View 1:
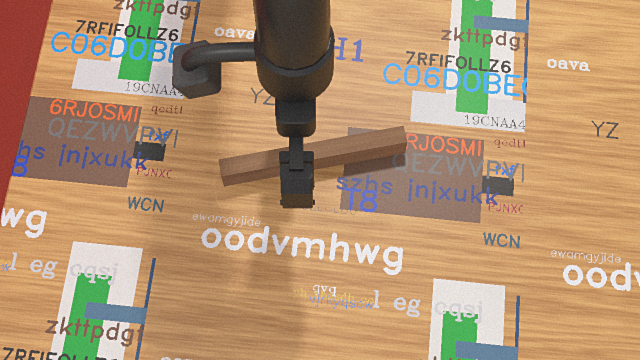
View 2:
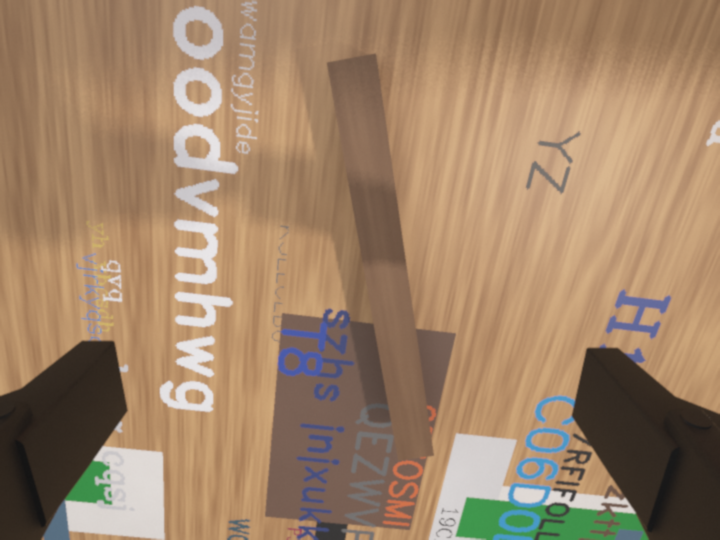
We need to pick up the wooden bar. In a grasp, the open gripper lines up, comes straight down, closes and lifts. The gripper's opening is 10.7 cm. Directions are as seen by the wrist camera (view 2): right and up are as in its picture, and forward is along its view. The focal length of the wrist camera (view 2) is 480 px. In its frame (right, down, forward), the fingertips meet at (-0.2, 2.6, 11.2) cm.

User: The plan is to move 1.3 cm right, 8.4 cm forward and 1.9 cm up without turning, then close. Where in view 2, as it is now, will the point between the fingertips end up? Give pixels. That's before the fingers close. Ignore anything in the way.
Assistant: (386, 285)

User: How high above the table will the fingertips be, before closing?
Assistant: 2.1 cm

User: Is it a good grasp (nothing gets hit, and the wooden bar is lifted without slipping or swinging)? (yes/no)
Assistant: yes

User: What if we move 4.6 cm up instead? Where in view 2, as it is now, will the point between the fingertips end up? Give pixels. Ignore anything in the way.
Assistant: (351, 184)

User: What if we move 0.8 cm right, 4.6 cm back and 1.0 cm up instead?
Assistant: (406, 383)

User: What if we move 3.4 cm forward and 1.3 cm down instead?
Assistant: (353, 396)

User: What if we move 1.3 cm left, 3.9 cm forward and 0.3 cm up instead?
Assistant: (312, 342)

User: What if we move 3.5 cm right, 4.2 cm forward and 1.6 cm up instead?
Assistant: (462, 301)

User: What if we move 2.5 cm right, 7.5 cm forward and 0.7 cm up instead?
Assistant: (419, 319)

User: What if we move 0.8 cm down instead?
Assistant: (351, 416)
